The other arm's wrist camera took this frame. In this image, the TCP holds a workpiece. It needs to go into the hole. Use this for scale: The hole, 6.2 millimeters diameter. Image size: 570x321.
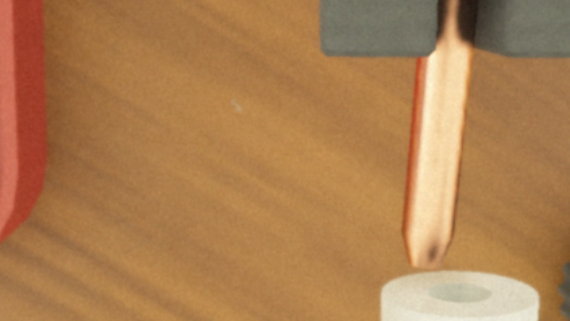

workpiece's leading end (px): x=424, y=264
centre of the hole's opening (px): x=459, y=292
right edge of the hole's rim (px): x=492, y=293
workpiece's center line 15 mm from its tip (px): x=439, y=113
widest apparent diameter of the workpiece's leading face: 31 px
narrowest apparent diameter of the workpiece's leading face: 8 px
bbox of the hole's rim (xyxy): [427, 283, 492, 302]
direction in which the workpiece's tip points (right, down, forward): [-0.08, 0.96, 0.27]
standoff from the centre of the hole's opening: 1.2 mm
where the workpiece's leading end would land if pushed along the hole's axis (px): x=424, y=275
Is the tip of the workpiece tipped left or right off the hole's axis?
left
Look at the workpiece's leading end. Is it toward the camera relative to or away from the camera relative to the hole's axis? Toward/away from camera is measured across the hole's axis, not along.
away
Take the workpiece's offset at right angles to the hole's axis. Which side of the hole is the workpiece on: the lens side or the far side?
the far side
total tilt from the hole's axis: 4°
